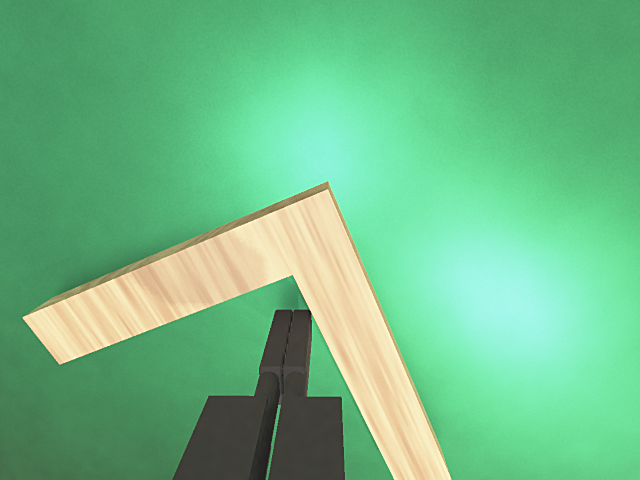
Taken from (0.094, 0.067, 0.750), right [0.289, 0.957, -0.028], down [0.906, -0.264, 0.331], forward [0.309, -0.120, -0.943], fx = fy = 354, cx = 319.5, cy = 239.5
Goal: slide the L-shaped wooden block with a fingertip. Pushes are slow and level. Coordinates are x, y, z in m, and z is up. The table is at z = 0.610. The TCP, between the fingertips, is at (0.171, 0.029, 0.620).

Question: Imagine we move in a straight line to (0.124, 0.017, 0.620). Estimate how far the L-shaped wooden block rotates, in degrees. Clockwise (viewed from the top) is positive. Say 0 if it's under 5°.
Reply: 0

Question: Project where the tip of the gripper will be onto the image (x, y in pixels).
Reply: (228, 233)

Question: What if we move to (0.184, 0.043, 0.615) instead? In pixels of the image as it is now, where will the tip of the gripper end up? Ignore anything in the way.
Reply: (333, 336)
